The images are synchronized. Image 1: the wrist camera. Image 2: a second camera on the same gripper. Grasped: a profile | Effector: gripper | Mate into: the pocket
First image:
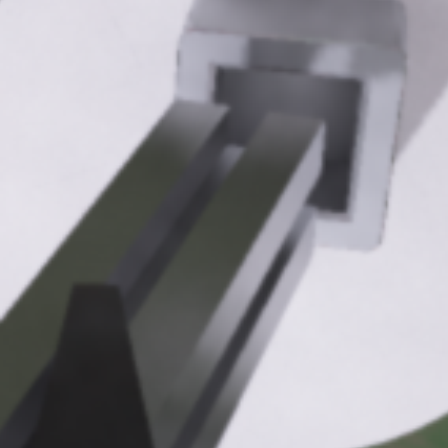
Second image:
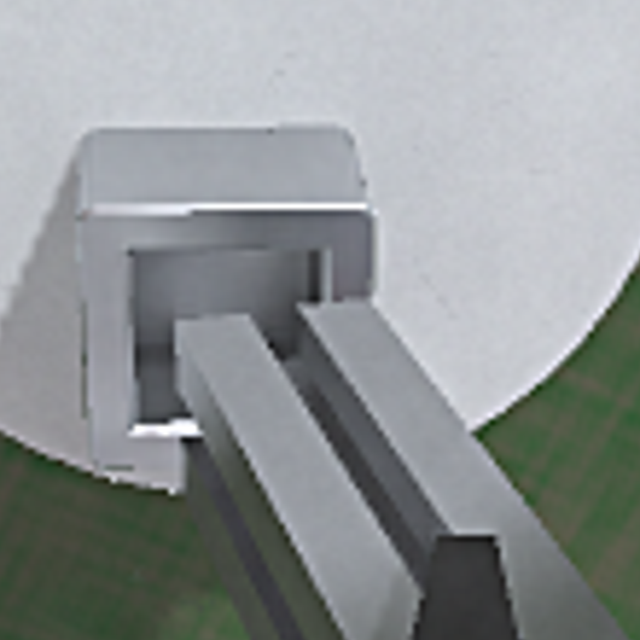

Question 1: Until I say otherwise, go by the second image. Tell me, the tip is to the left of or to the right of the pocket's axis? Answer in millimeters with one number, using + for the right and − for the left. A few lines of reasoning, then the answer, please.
Tip at [275, 400], pocket at [228, 342]
Gap along the axis ≈ 13.6 mm
Pushed straight in, it lands at [267, 341]
Its miss has a component of 38.6 px to the right
Scale that way ≈ 9.34 px/mm
Offset = 38.6 / 9.34 = 4.1 mm
=> +4.1
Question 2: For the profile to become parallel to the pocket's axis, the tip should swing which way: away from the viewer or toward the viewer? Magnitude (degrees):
Toward, 2 degrees
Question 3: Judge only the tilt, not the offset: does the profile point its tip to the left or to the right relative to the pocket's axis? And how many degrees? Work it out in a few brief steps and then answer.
Tip at [275, 400]
30 mm back along its center line: [357, 536]
If it were straight, that would be at [298, 556]
The difference has a component of 60.9 px to the right
At about 11.11 px/mm, that's 60.9 / 11.11 = 5.5 mm
Its back end leans asin(5.5 / 30) = 11° that way, so its tip points to the left
=> Left, 11 degrees
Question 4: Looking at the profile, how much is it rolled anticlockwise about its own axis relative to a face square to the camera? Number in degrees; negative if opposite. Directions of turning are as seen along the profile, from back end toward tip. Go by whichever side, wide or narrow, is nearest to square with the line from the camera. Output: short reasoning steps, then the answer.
Across its tip, its midline runs from [179, 413] to [370, 387]
Square to the camera, that would run from [191, 450] to [360, 350]
So it's rolled about 26° clockwise
=> -26
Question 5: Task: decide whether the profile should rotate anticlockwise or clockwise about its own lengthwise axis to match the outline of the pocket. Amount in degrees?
Clockwise, 1 degree
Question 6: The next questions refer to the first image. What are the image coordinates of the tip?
[244, 177]
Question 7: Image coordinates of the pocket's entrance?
[282, 143]
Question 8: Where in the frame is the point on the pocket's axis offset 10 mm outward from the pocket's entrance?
[277, 170]
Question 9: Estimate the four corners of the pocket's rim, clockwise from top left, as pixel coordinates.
[215, 68], [364, 82], [346, 216], [204, 201]
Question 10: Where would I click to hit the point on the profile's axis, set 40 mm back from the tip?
[153, 323]
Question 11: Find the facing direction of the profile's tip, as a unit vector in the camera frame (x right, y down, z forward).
[0.36, -0.46, 0.81]
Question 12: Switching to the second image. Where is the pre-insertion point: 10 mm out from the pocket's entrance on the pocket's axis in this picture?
[233, 385]
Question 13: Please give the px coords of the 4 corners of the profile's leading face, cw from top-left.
[174, 321], [368, 297], [371, 473], [184, 500]
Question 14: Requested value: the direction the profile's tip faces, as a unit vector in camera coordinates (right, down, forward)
[-0.30, -0.46, 0.84]
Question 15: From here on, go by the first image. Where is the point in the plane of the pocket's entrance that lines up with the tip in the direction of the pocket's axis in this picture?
[252, 140]
